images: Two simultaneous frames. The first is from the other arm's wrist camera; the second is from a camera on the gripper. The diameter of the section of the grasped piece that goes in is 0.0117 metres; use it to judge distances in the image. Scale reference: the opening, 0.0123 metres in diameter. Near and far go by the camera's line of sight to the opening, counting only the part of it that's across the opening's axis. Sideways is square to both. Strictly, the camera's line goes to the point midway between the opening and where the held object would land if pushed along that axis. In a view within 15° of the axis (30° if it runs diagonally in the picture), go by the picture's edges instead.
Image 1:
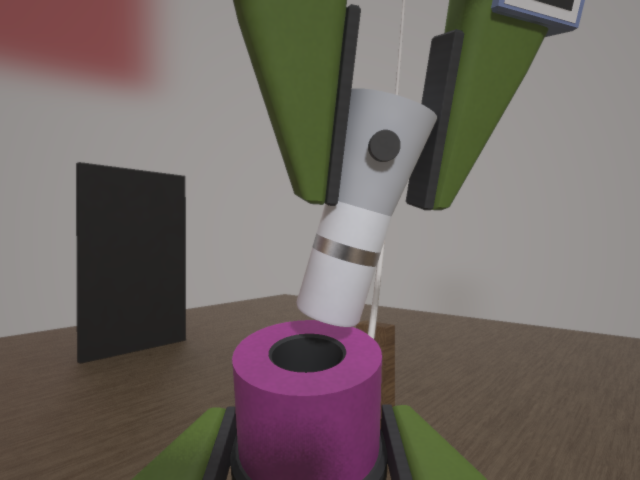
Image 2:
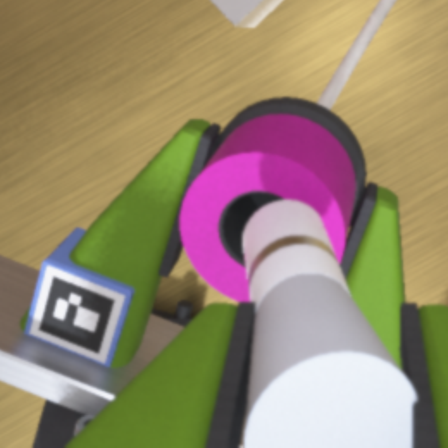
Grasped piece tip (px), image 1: [327, 313]
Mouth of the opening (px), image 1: [307, 351]
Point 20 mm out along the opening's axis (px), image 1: [305, 238]
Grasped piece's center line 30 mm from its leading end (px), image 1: [376, 148]
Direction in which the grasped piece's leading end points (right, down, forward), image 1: [-0.28, 0.95, 0.11]
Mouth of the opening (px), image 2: [261, 231]
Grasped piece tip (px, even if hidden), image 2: [283, 236]
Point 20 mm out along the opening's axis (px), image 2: [225, 310]
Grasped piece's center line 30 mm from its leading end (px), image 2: [320, 379]
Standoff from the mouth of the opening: 5.3 mm
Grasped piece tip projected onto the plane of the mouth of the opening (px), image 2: [290, 219]
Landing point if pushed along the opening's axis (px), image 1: [327, 340]

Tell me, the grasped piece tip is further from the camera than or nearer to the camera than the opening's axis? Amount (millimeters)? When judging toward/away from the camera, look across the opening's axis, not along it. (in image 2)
Nearer, 3.9 mm

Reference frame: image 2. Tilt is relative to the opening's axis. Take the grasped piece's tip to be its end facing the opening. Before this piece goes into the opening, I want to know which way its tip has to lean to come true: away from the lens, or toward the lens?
Toward the lens

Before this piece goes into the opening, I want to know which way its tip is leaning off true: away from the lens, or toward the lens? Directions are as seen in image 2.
Away from the lens

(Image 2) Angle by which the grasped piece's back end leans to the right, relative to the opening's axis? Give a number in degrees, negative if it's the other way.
16

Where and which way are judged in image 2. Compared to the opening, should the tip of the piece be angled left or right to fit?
Right.

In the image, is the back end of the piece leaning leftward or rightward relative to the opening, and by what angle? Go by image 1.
Rightward, 17°

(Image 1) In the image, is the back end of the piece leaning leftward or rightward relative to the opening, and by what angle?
Rightward, 17°
